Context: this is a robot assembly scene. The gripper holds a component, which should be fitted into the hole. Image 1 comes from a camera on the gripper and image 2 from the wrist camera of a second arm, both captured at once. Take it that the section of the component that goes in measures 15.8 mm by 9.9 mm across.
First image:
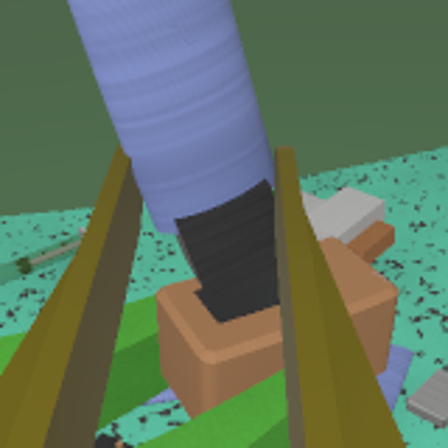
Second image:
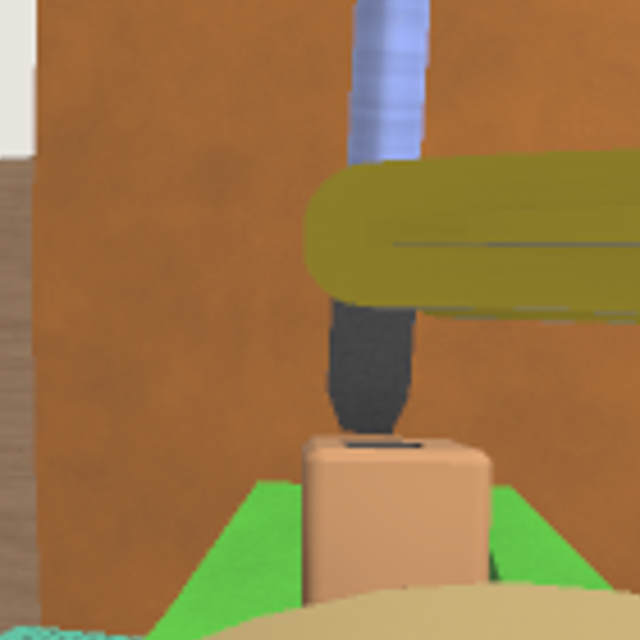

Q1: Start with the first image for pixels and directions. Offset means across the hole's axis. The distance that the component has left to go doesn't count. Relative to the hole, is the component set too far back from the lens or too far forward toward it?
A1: Too far back from the lens, 1.7 mm.
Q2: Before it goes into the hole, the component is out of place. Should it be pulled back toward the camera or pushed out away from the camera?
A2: Pulled back
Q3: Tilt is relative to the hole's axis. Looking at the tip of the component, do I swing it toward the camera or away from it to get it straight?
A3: Toward
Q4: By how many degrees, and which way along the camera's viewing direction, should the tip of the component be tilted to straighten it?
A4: 10° toward the camera
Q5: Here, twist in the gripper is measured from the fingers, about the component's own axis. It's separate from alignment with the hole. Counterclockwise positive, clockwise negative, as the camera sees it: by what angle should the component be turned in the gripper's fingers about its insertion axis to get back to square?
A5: -24°
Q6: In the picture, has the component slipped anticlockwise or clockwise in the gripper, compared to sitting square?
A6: anticlockwise
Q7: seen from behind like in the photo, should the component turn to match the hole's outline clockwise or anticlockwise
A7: anticlockwise
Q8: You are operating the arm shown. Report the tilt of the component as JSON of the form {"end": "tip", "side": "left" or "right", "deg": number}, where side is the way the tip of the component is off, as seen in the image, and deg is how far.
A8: {"end": "tip", "side": "right", "deg": 14}
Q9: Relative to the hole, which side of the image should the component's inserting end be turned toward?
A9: Left
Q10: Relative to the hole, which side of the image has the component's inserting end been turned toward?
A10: Right
